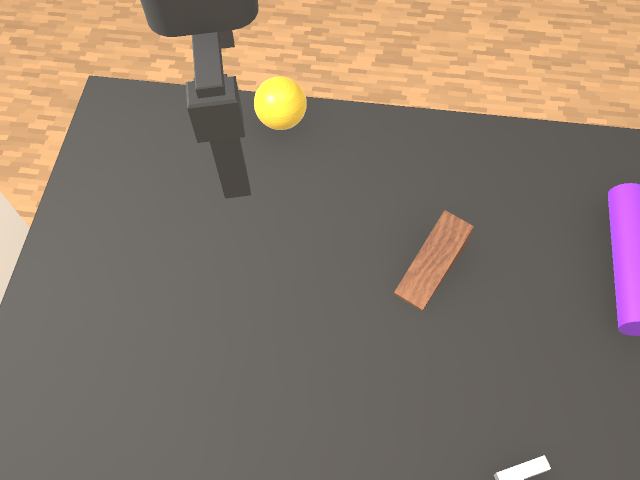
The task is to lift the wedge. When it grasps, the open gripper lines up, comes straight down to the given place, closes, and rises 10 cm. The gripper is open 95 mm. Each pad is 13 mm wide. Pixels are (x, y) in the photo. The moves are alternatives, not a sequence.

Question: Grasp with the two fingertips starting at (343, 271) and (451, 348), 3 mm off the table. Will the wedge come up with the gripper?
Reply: No

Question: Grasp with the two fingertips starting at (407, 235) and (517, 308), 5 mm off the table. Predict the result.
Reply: It's held firmly, and lifts cleanly.

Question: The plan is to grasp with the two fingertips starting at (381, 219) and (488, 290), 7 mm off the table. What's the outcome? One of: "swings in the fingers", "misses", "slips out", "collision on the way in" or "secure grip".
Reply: secure grip
